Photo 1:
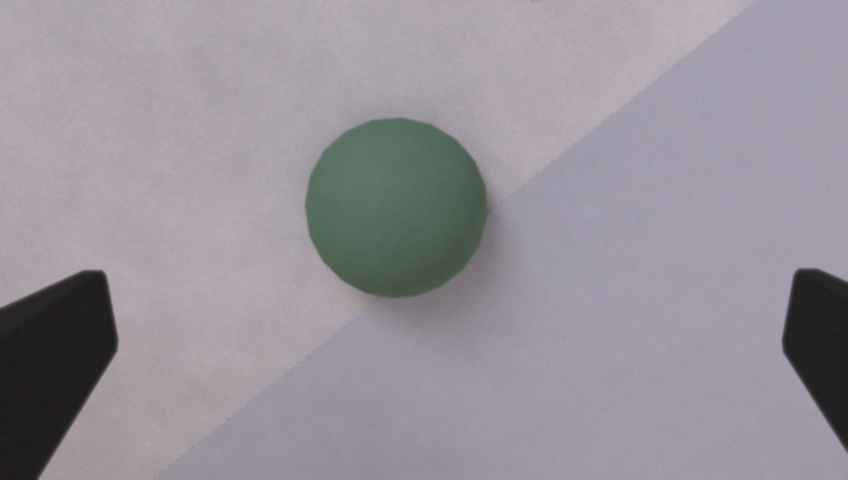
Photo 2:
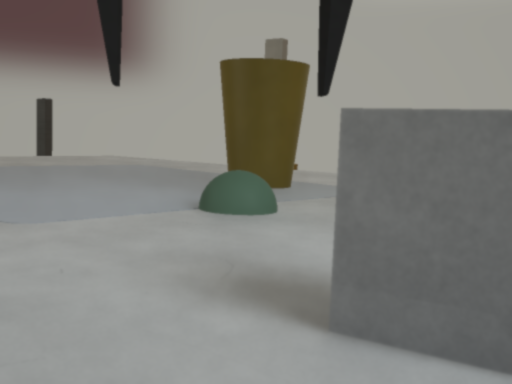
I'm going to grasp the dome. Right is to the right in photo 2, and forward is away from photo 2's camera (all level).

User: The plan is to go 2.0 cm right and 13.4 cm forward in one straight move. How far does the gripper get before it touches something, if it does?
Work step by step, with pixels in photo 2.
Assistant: Path of the gripper's tip: (221, 90) to (258, 105)
Height above the table: 6.3 cm to 6.3 cm
Nothing is in the way.
Answer: All the way
